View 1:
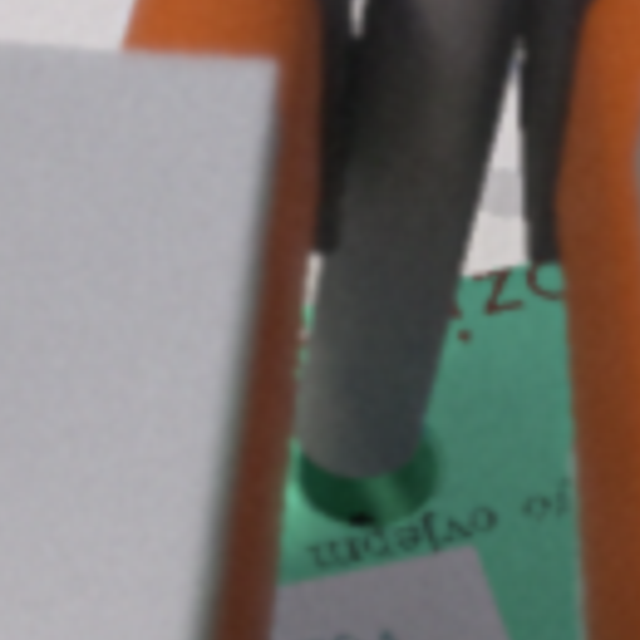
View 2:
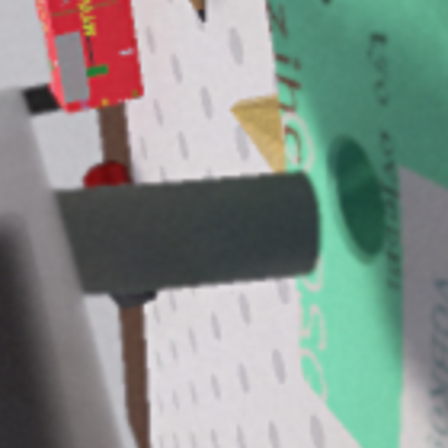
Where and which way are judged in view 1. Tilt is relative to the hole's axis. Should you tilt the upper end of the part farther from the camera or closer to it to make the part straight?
closer
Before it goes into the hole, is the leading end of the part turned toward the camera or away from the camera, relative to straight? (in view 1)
toward
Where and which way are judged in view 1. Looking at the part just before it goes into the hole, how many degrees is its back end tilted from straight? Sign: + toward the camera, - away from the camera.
-7°
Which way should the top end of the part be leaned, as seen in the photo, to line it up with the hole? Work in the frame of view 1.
Left
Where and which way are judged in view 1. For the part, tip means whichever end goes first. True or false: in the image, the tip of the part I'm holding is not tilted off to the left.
False
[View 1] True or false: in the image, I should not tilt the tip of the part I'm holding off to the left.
True
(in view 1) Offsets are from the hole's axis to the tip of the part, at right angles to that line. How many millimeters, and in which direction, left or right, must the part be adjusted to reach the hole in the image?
1.1 mm, right
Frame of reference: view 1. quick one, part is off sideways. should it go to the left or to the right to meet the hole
to the right
